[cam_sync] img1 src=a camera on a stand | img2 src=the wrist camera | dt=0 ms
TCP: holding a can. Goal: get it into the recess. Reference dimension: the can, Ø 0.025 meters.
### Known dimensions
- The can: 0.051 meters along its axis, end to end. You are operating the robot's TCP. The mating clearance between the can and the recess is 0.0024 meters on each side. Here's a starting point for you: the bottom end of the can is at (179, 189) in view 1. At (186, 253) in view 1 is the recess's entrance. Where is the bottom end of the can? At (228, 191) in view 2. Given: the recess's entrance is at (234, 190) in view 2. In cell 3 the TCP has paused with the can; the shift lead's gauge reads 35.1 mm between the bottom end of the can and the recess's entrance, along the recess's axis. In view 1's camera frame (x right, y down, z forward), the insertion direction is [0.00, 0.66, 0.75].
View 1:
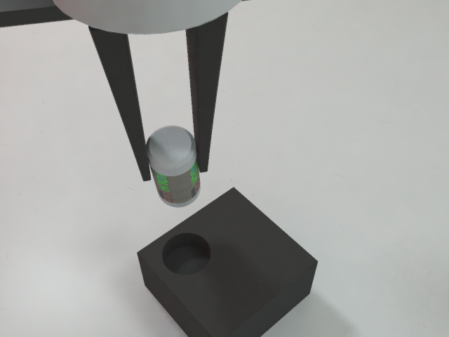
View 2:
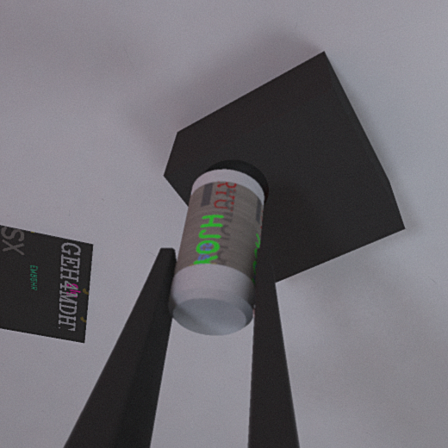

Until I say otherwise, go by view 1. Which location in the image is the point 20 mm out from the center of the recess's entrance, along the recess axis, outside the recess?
(184, 234)

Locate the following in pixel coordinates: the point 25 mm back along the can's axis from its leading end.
(175, 168)

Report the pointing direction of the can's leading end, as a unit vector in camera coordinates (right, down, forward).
[0.01, 0.47, 0.88]

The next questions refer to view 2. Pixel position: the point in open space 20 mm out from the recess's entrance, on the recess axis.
(231, 217)

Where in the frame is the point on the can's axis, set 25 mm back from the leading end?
(220, 247)

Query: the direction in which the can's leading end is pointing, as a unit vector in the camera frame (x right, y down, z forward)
[0.05, -0.77, 0.63]

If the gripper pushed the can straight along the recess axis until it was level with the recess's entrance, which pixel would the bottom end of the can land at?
(234, 144)

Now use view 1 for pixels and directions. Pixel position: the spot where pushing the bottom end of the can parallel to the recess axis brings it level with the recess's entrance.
(183, 224)

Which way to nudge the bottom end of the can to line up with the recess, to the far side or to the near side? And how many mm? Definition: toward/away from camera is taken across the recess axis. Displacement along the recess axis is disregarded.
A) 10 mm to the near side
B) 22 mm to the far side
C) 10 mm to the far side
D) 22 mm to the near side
D

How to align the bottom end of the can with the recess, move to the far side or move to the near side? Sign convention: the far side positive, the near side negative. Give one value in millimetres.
-22

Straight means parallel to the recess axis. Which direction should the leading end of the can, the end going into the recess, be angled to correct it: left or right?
left

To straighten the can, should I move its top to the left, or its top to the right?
Top to the right

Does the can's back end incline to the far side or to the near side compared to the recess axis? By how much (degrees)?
13° to the near side

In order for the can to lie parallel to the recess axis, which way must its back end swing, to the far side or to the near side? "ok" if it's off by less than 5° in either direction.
far side

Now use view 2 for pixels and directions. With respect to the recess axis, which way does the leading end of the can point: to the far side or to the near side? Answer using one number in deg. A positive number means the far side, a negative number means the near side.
-13
